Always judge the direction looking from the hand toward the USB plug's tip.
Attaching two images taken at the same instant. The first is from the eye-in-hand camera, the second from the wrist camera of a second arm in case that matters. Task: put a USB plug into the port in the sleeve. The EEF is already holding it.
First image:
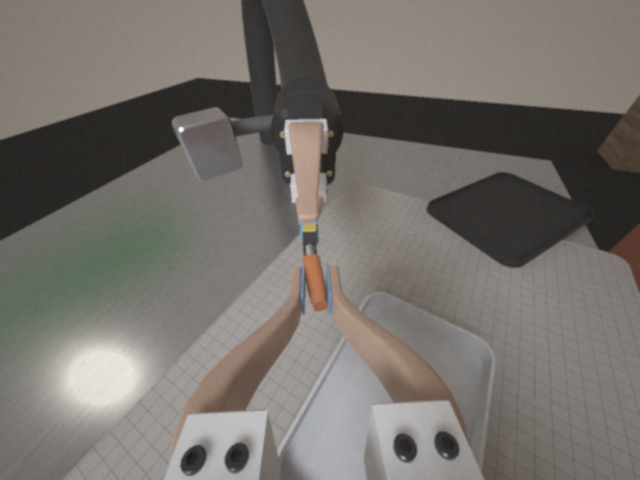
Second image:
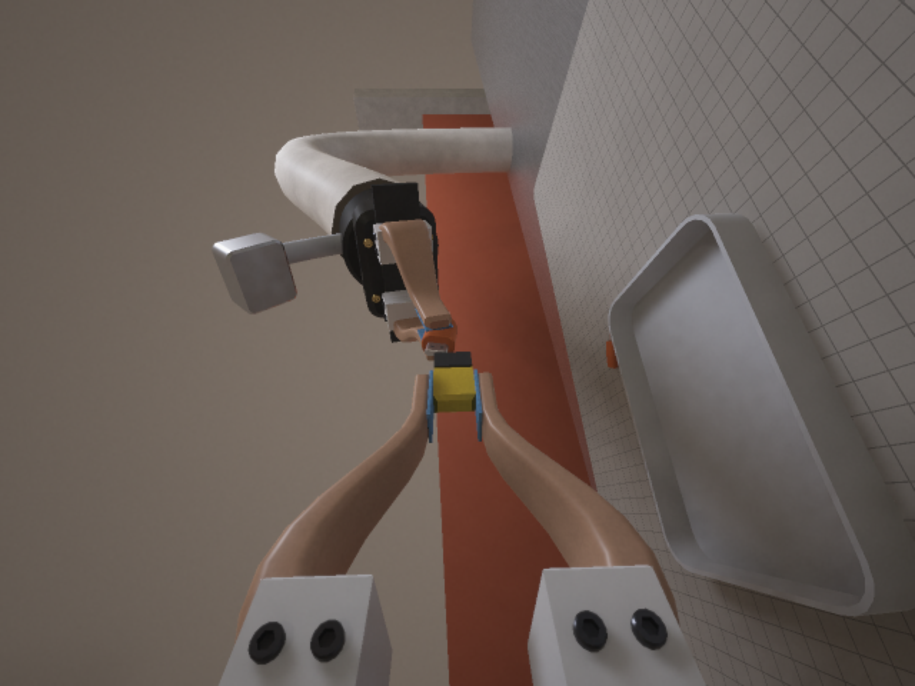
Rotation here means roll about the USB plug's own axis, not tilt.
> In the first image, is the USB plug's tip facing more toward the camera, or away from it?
Away
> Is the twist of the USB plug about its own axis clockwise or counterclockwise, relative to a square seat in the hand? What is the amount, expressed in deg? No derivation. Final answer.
6° counterclockwise
